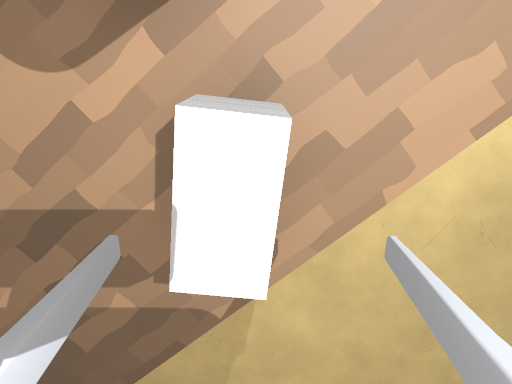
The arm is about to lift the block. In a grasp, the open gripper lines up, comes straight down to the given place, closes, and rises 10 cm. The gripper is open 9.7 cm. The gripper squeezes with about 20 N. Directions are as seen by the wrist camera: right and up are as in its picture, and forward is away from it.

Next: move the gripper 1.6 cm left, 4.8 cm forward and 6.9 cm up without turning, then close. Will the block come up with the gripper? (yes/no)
no

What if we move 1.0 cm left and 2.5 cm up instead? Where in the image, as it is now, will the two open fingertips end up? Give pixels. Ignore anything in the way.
(91, 176) and (357, 177)

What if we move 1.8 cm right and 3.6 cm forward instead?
(186, 233) and (395, 234)

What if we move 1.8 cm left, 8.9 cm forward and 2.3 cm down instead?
(146, 260) and (303, 260)

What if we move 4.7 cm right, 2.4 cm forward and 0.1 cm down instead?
(249, 239) and (472, 239)

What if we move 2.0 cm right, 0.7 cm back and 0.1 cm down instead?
(170, 251) and (451, 252)

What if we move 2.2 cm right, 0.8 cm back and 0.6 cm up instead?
(176, 230) and (459, 232)

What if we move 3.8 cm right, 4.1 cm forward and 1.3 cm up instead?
(231, 204) and (432, 205)
